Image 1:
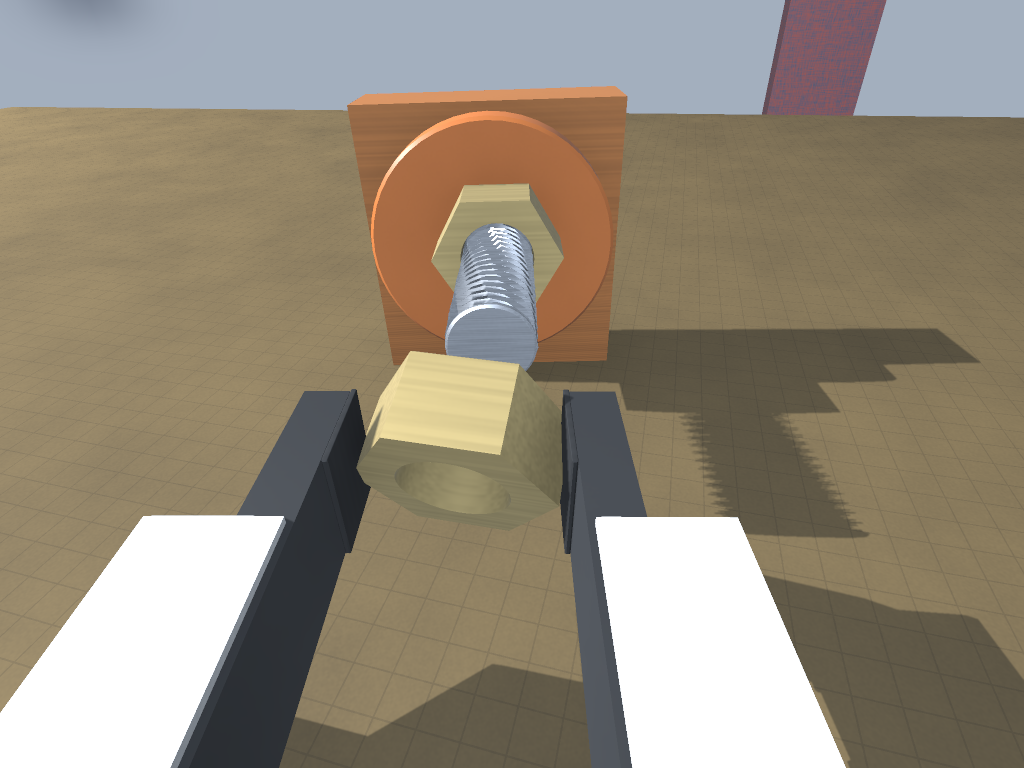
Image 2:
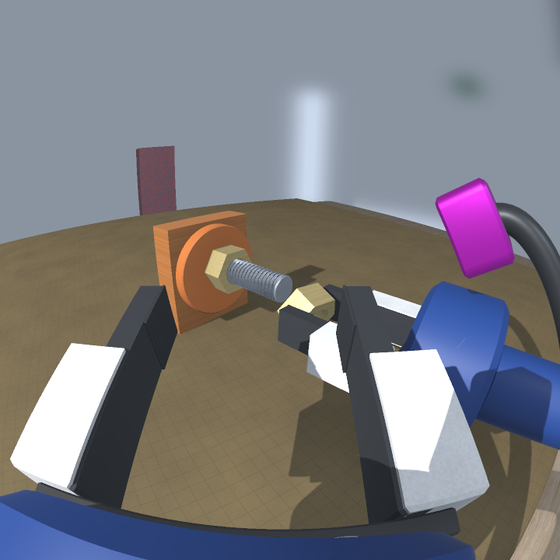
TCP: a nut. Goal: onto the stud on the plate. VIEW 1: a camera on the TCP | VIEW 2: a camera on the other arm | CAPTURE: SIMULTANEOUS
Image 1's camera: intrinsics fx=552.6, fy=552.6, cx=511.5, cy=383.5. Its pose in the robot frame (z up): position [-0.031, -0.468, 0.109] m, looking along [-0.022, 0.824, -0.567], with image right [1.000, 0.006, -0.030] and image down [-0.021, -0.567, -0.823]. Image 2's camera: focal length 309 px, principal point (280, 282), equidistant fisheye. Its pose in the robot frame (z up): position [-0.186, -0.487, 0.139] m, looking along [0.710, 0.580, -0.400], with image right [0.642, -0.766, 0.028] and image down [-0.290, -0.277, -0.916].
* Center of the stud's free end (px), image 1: (491, 347)
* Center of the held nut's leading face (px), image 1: (473, 407)
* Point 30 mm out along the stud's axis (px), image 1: (484, 442)
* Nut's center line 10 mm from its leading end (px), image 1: (461, 454)
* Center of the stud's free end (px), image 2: (284, 289)
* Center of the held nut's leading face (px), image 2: (298, 303)
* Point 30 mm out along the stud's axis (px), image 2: (321, 303)
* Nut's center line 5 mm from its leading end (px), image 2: (303, 308)
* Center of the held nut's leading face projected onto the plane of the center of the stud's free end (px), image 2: (281, 296)
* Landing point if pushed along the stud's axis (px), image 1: (478, 365)

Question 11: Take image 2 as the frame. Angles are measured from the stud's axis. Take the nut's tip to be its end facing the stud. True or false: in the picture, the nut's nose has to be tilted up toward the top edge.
False

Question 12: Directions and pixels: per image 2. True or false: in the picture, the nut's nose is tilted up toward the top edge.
True

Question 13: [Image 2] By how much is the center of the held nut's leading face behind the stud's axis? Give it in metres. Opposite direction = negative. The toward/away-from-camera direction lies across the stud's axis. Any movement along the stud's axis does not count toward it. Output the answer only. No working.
-0.0003

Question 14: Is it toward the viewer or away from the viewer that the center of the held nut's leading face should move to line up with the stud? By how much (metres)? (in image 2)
0.0003 m away

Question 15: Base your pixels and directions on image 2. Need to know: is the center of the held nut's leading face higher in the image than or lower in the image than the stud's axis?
Lower

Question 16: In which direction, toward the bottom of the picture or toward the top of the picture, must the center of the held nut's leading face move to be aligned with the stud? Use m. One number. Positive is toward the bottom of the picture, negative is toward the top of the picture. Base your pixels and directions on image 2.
-0.0053

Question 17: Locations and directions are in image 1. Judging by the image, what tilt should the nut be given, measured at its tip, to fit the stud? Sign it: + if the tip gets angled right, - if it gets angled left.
-8°

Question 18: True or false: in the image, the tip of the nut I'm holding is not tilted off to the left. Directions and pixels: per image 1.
True
